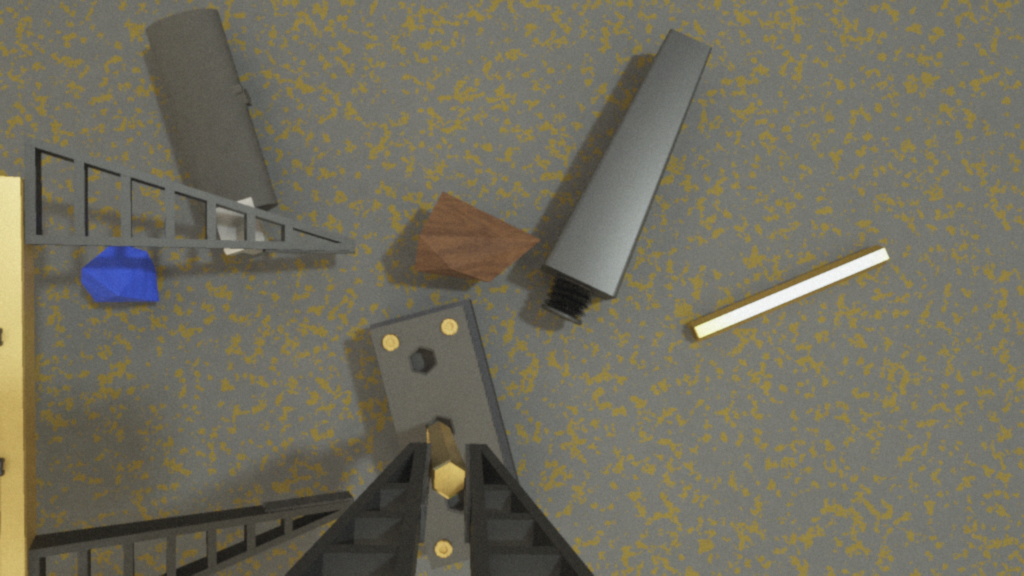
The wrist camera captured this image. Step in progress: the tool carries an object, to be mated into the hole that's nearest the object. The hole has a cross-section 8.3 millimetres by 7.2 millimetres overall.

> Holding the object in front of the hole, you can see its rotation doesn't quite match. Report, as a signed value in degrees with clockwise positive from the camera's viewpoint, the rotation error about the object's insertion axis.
+17 degrees
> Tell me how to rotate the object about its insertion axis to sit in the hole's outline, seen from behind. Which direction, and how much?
Counterclockwise, 17 degrees
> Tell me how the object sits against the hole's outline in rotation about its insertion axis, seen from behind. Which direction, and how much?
Clockwise, 17 degrees
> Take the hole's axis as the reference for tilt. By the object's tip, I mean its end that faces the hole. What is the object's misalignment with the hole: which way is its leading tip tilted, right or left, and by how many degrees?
Left, 7 degrees
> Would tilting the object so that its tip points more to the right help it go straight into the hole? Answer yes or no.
yes
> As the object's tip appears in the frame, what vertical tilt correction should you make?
Tip tilted up
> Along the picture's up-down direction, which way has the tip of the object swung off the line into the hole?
Downward
